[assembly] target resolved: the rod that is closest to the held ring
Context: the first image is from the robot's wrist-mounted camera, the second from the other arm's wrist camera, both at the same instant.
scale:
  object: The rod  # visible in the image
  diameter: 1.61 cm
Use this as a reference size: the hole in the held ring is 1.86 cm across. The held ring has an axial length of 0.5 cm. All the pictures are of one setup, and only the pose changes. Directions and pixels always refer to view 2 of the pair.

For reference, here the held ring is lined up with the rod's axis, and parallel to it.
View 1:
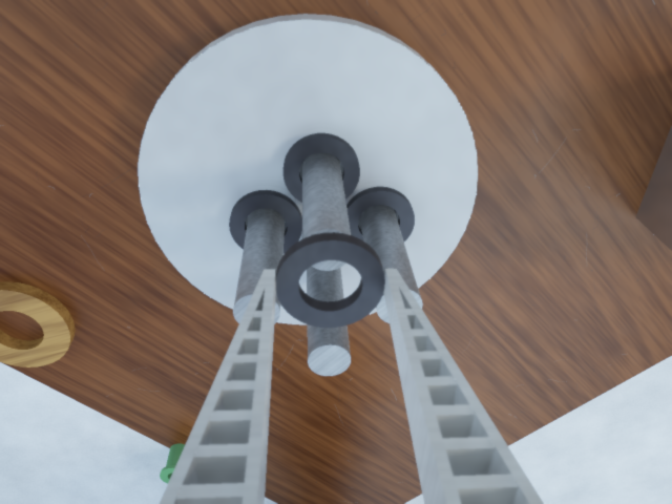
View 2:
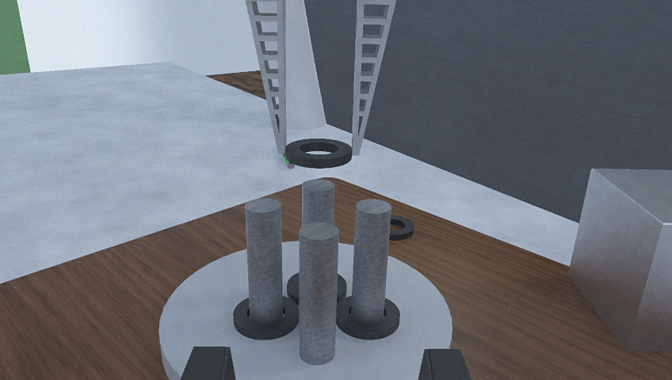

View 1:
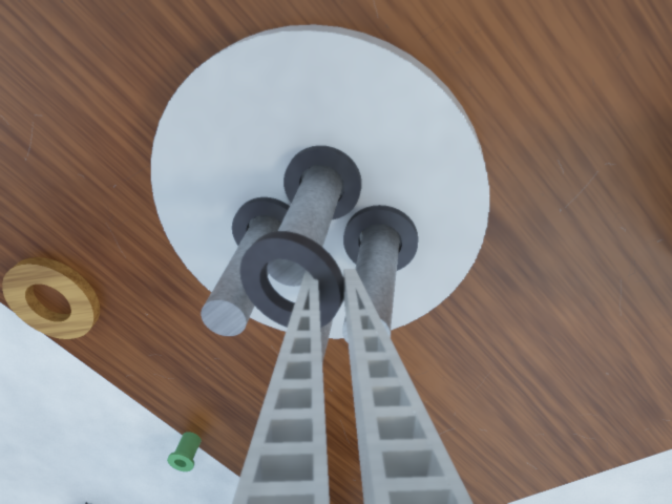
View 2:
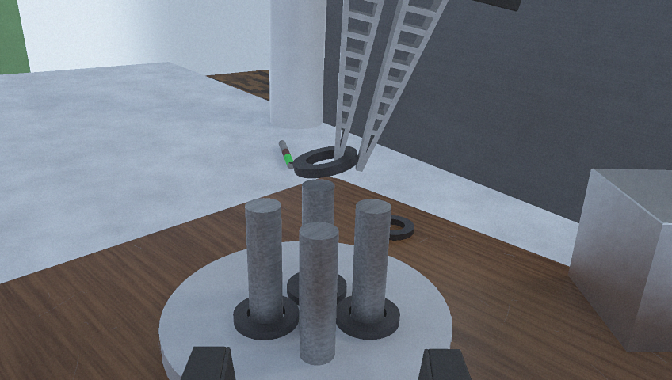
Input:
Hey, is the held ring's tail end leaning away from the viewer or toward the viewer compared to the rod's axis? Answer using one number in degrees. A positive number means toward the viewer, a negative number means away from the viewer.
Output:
0

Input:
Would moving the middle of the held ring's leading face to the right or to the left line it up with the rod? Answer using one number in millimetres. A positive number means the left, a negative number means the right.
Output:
3.8

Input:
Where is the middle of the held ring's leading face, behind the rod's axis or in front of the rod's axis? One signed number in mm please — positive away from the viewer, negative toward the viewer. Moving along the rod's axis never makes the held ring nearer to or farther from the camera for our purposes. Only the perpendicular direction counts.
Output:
2.4

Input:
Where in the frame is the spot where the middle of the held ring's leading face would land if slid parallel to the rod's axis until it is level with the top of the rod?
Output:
(326,183)

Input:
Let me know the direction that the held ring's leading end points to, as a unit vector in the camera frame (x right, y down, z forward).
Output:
[0.19, 0.91, 0.37]
